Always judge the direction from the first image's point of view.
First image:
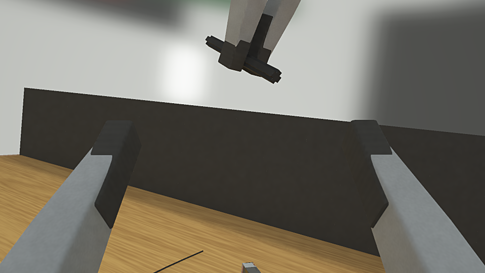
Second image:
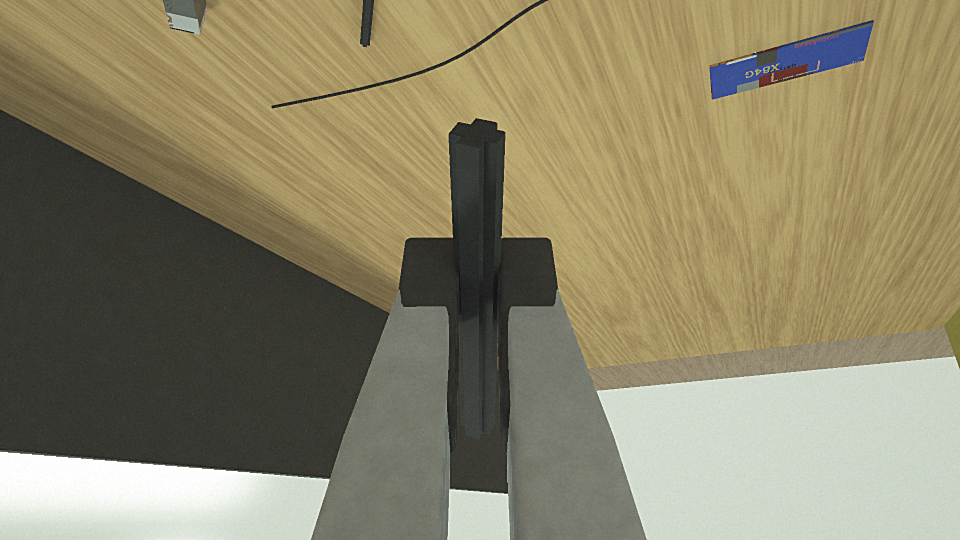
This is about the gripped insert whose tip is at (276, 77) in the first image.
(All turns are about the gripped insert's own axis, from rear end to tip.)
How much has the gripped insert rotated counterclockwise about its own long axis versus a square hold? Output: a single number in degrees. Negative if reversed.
-22
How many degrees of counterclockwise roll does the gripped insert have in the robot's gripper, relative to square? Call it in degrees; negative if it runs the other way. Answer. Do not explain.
-22
